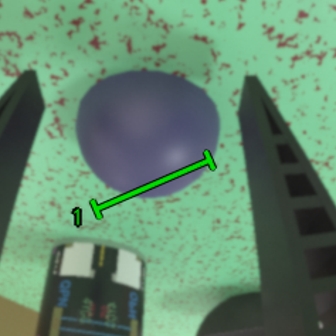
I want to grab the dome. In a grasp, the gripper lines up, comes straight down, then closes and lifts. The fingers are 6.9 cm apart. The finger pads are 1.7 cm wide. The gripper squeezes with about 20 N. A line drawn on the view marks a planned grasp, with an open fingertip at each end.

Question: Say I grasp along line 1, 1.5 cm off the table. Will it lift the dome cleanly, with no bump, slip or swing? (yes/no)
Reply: no
